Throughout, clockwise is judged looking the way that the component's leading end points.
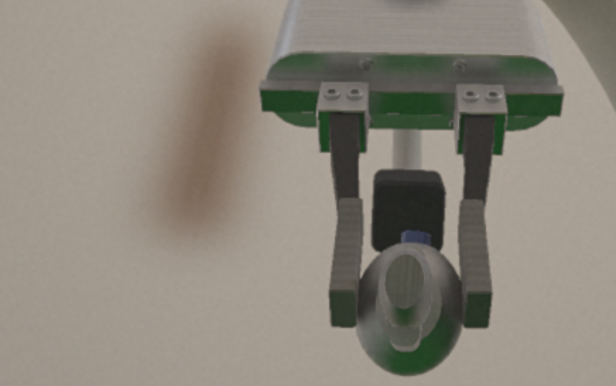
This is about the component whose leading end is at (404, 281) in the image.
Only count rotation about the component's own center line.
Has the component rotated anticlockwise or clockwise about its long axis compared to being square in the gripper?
Anticlockwise

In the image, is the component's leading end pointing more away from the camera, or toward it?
Toward
